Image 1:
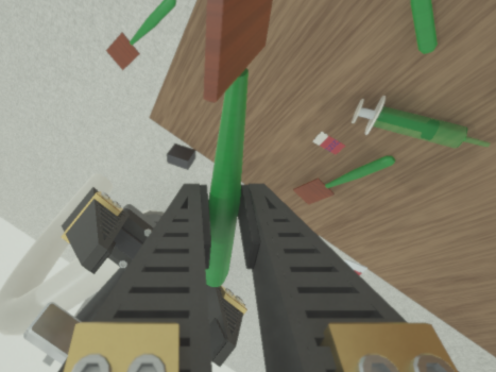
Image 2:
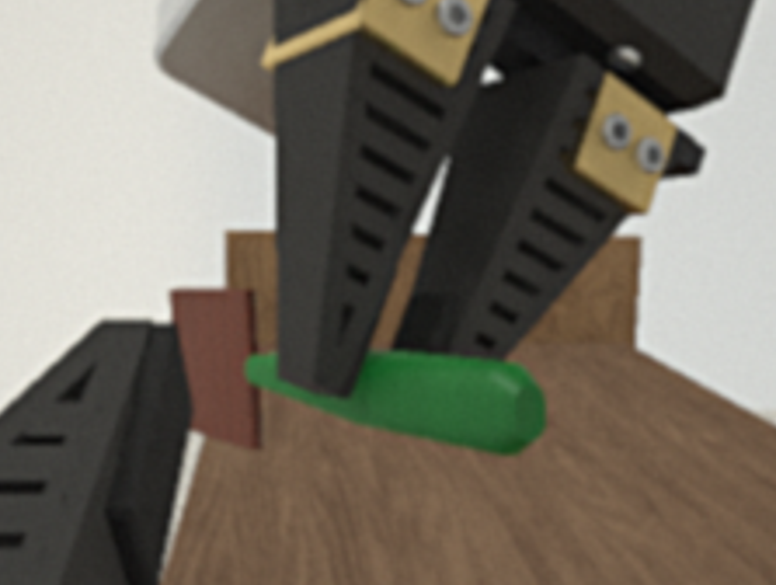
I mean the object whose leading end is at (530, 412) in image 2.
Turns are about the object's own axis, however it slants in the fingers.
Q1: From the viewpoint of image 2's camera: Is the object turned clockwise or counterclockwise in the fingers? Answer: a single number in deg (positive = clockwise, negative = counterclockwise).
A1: -27
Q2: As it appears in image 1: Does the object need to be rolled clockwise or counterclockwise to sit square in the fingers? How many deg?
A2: 27° counterclockwise
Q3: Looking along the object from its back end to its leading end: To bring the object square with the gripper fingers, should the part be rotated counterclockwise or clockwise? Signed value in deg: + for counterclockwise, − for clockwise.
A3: 27
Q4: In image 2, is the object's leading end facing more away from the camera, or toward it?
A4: Toward
